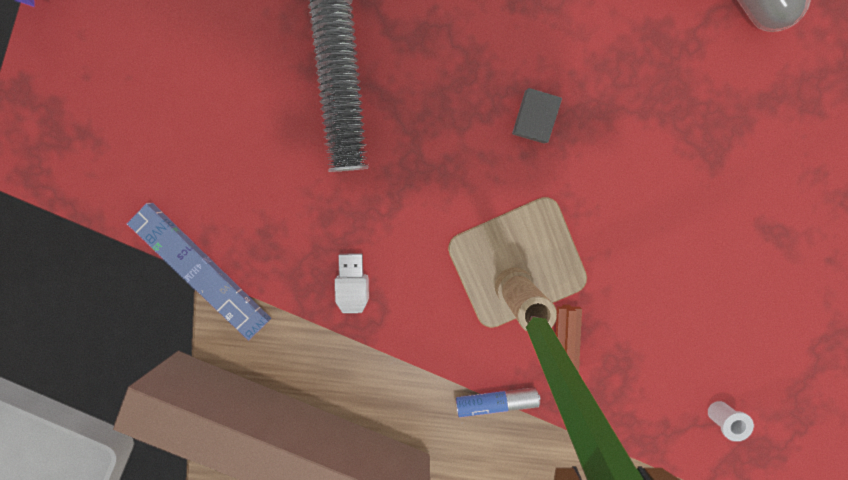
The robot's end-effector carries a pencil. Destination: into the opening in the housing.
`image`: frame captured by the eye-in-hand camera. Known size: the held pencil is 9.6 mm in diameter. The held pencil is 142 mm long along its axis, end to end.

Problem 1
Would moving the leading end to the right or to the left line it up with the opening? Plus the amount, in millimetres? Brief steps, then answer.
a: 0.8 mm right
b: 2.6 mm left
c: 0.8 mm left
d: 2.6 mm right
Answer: Leading end at (532, 316), opening at (537, 315)
Gap along the axis ≈ 1.7 mm
Pushed straight in, it lands at (531, 315)
Its miss has a component of 6.2 px to the left
Scale that way ≈ 2.39 px/mm
Offset = 6.2 / 2.39 = 2.6 mm
Answer: d

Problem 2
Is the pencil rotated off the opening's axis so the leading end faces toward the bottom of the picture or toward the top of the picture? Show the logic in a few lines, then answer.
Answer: Leading end at (532, 316)
50 mm back along its center line: (551, 354)
If it were straight, that would be at (568, 363)
The difference has a component of 8.6 px toward the top of the picture
At about 3.05 px/mm, that's 8.6 / 3.05 = 2.8 mm
Its tail end leans asin(2.8 / 50) = 3° that way, so its leading end points toward the bottom of the picture
Answer: Down

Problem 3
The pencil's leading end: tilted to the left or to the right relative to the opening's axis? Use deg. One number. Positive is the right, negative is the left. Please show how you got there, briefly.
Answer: Leading end at (532, 316)
50 mm back along its center line: (551, 354)
If it were straight, that would be at (568, 363)
The difference has a component of 17.0 px to the left
At about 3.2 px/mm, that's 17.0 / 3.2 = 5.3 mm
Its tail end leans asin(5.3 / 50) = 6° that way, so its leading end points to the right
Answer: 6

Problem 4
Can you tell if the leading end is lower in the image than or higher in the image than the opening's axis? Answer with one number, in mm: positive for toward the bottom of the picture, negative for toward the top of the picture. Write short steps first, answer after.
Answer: Leading end at (532, 316), opening at (537, 315)
Gap along the axis ≈ 1.7 mm
Pushed straight in, it lands at (531, 315)
Its miss has a component of 0.1 px toward the top of the picture
Scale that way ≈ 2.31 px/mm
Offset = 0.1 / 2.31 = 0.0 mm
Answer: 0.0
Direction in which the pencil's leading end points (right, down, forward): [0.11, -0.10, 0.99]
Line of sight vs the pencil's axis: 15°
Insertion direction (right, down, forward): [0.00, -0.16, 0.99]
